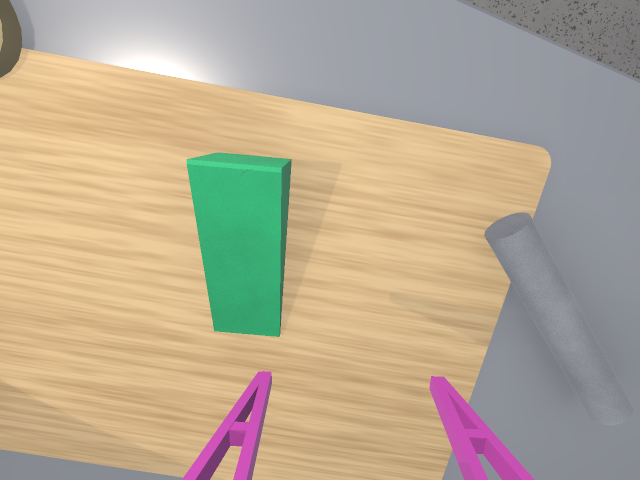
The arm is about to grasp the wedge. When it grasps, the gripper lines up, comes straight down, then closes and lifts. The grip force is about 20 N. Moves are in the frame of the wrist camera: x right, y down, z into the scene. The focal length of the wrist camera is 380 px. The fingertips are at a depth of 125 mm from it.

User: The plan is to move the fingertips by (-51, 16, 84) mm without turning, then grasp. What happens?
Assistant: The fingers miss it, and close on air.
